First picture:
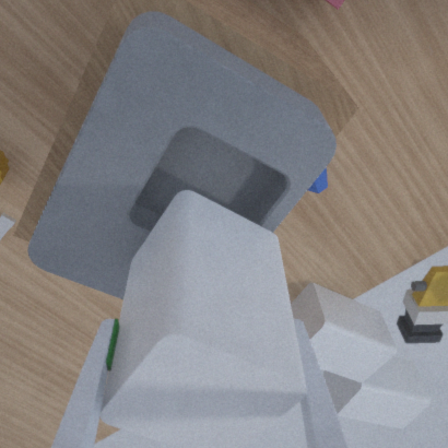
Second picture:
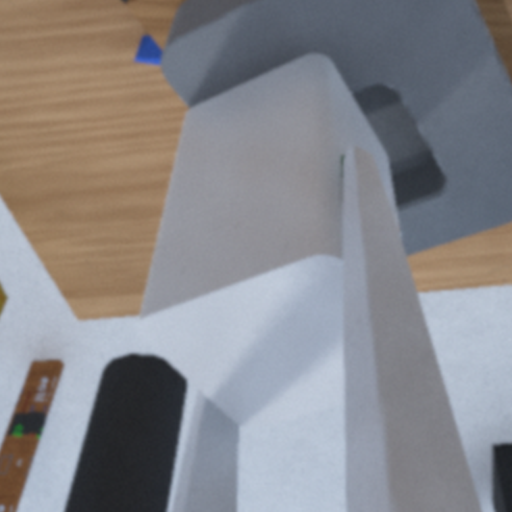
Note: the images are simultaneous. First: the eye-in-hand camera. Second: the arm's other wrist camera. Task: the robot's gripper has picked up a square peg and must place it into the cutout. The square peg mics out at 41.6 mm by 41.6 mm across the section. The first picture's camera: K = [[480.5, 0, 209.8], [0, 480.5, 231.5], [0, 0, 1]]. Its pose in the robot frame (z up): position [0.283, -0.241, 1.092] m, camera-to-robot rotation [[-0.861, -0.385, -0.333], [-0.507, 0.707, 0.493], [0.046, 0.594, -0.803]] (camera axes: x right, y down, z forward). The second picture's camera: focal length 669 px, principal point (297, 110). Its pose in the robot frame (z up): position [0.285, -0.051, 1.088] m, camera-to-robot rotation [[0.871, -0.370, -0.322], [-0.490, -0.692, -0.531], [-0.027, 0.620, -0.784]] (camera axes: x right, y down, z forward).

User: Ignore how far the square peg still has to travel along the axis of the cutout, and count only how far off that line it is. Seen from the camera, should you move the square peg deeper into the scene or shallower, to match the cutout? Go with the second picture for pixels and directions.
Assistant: Deeper

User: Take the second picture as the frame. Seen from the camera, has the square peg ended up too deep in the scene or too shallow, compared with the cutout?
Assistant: Too shallow

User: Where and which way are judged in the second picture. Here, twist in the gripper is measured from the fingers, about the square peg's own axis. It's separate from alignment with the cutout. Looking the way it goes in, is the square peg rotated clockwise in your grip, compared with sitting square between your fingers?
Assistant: Yes

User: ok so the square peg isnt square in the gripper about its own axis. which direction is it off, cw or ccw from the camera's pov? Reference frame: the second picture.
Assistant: cw

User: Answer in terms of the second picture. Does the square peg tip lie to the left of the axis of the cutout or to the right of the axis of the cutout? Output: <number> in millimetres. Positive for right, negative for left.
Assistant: -16.6

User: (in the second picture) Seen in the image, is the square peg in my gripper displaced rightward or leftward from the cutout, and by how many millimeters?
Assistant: Leftward, 16.6 mm

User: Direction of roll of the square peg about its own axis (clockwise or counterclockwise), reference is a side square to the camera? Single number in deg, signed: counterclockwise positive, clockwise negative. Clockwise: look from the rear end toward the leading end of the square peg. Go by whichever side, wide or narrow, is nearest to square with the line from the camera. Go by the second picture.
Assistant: 29

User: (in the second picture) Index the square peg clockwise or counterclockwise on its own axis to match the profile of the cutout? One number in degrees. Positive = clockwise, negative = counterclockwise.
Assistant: -1

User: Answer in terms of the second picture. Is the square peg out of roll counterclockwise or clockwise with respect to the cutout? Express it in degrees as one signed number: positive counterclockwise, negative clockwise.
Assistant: -1

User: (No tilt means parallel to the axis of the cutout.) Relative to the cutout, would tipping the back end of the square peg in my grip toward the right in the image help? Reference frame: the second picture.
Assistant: No

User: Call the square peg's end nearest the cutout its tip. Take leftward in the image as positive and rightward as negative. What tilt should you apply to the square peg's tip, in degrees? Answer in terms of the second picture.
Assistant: -2°

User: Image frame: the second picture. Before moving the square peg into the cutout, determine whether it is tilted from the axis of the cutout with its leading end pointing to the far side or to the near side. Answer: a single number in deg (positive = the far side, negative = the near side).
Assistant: 2
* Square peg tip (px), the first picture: (203, 253)
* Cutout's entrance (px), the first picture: (207, 201)
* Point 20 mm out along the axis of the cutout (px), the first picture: (209, 237)
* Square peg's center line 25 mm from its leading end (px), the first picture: (202, 302)
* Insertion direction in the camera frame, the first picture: [-0.05, -0.59, 0.80]
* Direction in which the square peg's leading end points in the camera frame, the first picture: [0.00, -0.59, 0.81]
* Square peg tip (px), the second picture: (288, 140)
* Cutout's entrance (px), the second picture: (350, 166)
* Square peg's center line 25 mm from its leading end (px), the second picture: (287, 208)
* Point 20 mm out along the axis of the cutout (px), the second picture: (353, 221)
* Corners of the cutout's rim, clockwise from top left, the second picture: (243, 142), (389, 80), (452, 189), (318, 236)
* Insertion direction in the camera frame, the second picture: [0.03, -0.62, 0.78]
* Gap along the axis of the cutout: 2.8 mm
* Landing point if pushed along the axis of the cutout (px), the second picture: (288, 133)
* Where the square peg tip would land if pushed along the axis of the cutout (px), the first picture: (203, 248)

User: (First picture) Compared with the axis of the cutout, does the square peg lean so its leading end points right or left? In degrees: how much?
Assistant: 3° right

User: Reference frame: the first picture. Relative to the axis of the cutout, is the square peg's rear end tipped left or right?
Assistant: Left
